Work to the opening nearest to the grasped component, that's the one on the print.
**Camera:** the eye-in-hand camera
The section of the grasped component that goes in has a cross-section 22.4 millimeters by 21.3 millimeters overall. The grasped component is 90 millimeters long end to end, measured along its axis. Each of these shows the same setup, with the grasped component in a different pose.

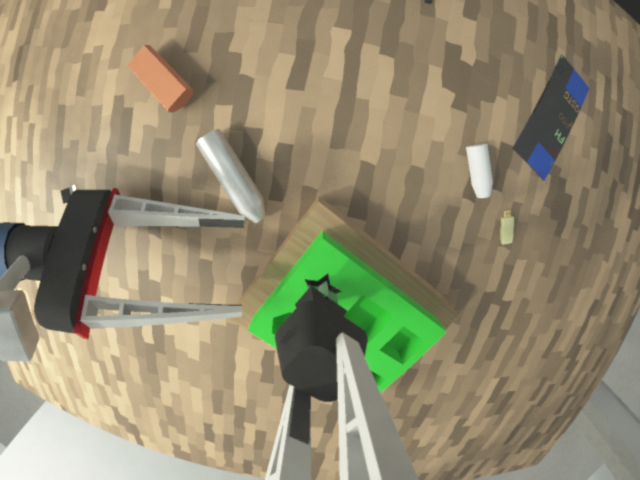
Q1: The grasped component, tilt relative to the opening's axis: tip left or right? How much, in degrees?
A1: 0 deg

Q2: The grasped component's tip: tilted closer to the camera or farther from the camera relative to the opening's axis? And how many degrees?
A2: 0 deg

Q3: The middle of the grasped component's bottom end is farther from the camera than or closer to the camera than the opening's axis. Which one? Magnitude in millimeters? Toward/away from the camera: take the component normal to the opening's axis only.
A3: 0.0 mm

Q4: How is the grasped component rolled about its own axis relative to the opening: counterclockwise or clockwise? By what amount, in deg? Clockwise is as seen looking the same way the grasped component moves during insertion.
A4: 0 deg

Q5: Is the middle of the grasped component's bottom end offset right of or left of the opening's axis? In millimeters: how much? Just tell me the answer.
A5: 0.0 mm
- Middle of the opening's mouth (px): (321, 290)
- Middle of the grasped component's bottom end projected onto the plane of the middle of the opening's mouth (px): (321, 290)
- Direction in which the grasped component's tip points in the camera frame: [0.00, -0.28, 0.96]

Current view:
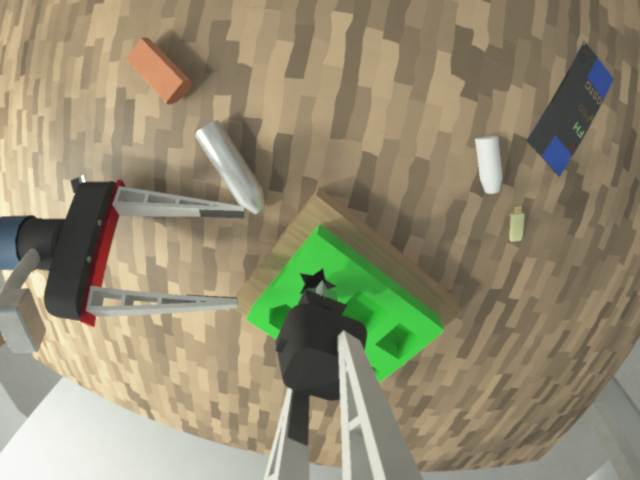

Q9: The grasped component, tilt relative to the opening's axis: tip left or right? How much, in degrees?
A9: Left, 4 deg

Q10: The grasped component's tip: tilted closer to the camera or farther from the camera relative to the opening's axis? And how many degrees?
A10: Farther, 6 deg

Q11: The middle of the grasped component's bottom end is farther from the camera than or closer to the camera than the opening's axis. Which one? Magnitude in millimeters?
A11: Farther, 2.7 mm

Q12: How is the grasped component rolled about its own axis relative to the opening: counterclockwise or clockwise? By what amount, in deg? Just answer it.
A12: Counterclockwise, 15 deg

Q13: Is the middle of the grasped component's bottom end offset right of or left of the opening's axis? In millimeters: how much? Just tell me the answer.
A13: Right, 4.6 mm
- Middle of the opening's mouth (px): (316, 284)
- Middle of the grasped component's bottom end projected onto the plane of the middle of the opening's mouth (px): (321, 289)
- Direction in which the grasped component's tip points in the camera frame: [0.00, -0.28, 0.96]

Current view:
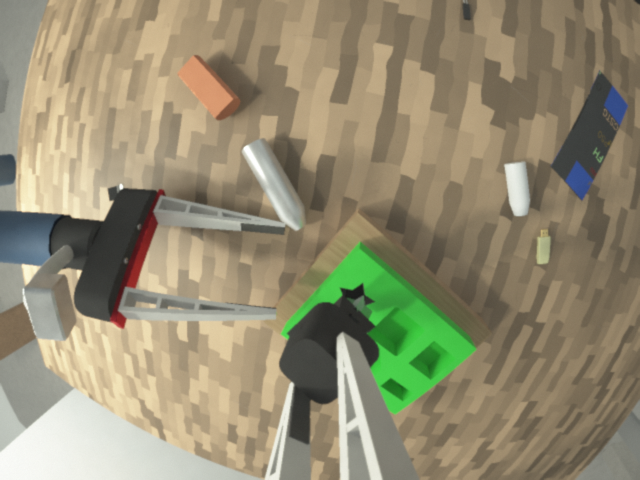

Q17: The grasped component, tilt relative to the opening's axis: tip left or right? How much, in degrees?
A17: Right, 11 deg

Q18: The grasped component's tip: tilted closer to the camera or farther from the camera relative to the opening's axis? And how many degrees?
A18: Farther, 3 deg

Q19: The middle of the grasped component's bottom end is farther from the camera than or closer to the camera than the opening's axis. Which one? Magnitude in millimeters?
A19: Farther, 1.8 mm

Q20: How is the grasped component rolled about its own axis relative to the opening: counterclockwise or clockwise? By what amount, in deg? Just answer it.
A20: Clockwise, 1 deg

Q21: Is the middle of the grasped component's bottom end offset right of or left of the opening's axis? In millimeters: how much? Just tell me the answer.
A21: Right, 2.2 mm
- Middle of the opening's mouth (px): (355, 299)
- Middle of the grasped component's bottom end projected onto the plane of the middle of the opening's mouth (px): (357, 302)
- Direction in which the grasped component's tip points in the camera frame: [0.33, -0.16, 0.93]

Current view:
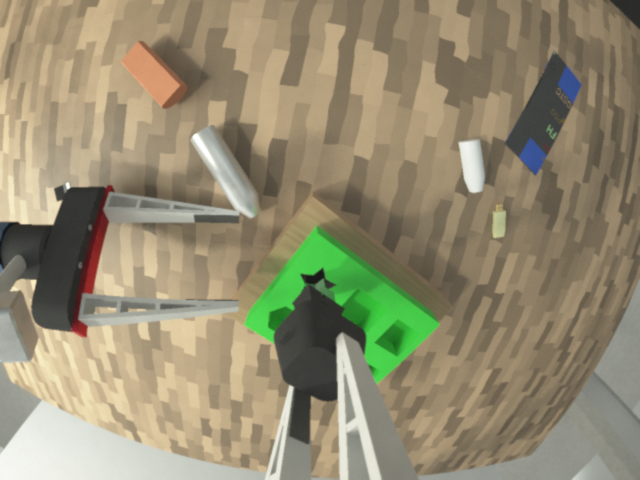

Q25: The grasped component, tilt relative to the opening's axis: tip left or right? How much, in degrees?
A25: 0 deg

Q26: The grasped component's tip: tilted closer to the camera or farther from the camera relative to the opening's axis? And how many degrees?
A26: 0 deg

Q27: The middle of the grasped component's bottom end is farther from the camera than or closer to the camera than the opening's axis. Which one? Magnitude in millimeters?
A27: Farther, 0.7 mm

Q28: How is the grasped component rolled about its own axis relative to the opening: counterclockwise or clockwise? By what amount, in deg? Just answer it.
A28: 0 deg

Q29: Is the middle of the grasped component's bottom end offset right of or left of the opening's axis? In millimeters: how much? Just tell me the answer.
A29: Right, 0.9 mm
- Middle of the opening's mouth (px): (316, 284)
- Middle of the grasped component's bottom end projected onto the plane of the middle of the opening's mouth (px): (317, 285)
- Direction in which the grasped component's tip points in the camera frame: [-0.03, -0.31, 0.95]
